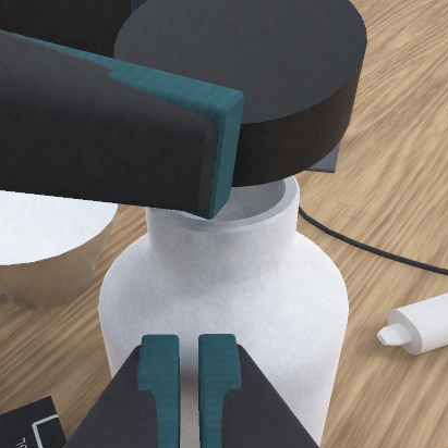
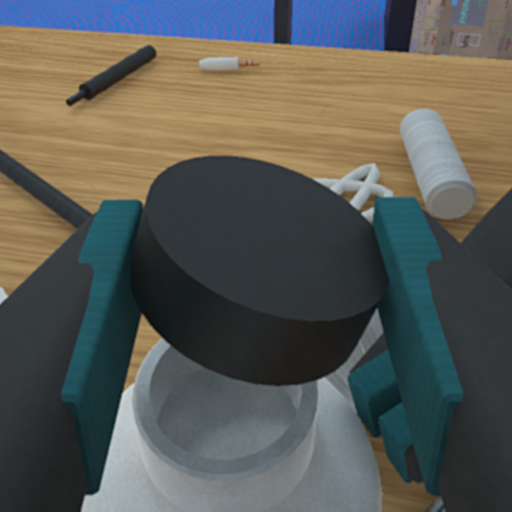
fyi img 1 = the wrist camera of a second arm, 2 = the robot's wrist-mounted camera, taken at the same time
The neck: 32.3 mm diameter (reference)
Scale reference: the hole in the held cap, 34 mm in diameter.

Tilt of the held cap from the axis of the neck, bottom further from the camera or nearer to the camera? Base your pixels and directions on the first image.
Further

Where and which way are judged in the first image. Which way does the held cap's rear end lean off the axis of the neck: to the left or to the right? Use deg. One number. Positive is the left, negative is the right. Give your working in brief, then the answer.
Bottom at (237, 105)
10 mm back along its center line: (236, 54)
If it were straight, that would be at (238, 44)
The difference has a component of 1.8 px to the left
At about 6.24 px/mm, that's 1.8 / 6.24 = 0.3 mm
Its rear end leans asin(0.3 / 10) = 2° that way, so its bottom points to the right
=> 2

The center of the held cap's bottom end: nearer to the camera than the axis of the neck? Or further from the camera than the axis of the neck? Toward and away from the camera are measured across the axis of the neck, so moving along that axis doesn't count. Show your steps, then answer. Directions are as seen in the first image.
The first image: bottom at (237, 105), neck at (220, 185)
The second image: bottom at (247, 286), neck at (225, 384)
Let g be the gap along the axis, d the offset away from the first image's camera, and s the offset to the right in the first image
s ≈ 3.0 mm
In the first image it looks 13.9 mm out along the axis: 0.87 g + 0.5 d - 0.01 s = 13.9
In the second image it looks 4.3 mm across the axis (right is positive): -0.95 d - 0.3 s = 4.3
Solving: g = 19.2 mm, d = -5.5 mm
=> Nearer

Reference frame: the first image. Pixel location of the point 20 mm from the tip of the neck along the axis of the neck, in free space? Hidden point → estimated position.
(220, 89)

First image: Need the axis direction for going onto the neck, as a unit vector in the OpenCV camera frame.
[0.06, 0.76, 0.65]

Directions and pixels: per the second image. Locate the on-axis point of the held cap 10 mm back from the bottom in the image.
(265, 238)

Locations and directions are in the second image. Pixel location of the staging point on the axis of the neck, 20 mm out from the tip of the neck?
(221, 305)

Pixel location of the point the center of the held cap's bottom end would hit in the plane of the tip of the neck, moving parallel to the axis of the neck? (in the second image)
(248, 360)

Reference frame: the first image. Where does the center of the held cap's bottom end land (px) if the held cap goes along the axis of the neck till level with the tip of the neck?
(235, 199)

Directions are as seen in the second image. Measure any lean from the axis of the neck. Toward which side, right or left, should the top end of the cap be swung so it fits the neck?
left

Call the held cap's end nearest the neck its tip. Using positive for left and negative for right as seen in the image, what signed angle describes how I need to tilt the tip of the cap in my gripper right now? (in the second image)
-17°

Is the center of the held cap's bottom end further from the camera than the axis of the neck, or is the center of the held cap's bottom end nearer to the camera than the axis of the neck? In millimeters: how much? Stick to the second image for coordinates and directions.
4.6 mm further
